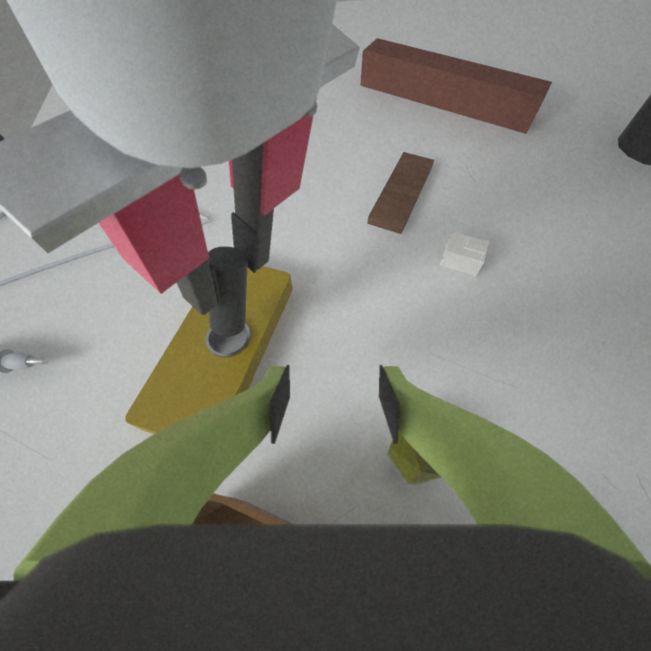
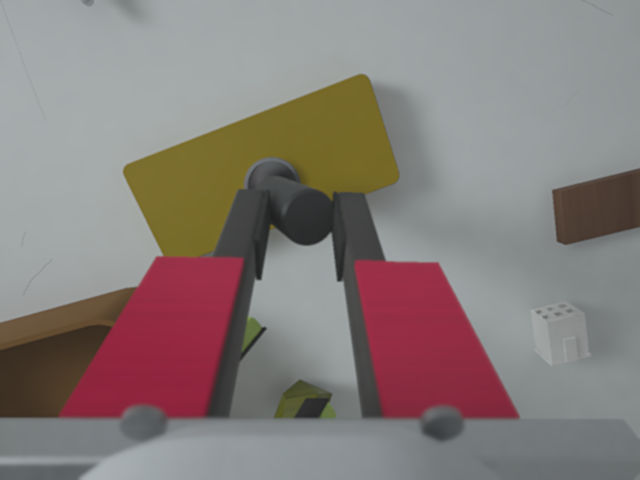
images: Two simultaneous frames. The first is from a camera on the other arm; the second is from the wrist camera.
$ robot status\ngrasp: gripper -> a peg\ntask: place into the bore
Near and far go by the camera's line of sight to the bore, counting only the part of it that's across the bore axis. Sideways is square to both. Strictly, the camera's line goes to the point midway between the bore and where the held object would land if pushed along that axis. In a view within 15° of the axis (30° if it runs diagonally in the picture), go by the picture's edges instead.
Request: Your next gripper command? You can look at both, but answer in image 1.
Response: Swing the peg's rear end 18° left and 6° closer to the camera, pivoting on its leading end. Move the peg 0.003 m left and 0.003 m farther from the camera. Then slide it straight in.
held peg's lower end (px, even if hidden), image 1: (227, 325)
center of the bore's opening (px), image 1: (227, 336)
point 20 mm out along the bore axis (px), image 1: (217, 317)
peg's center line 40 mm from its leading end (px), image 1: (226, 262)
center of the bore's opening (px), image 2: (272, 186)
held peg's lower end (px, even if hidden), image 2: (274, 198)
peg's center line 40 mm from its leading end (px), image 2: (306, 216)
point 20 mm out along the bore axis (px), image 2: (268, 191)
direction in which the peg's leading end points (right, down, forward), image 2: [-0.36, -0.24, 0.90]
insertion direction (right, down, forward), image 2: [-0.04, -0.24, 0.97]
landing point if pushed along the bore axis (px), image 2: (276, 193)
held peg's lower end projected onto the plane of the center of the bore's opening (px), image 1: (234, 337)
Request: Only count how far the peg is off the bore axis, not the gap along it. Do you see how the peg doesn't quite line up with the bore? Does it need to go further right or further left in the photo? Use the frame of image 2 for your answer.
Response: It needs to go further left.
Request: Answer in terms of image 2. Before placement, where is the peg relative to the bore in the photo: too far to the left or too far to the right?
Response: It's too far to the right.
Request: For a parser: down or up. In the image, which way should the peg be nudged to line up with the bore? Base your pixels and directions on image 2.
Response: up
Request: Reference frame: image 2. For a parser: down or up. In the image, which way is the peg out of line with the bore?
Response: down
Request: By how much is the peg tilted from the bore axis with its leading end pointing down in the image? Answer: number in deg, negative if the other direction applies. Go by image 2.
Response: -1
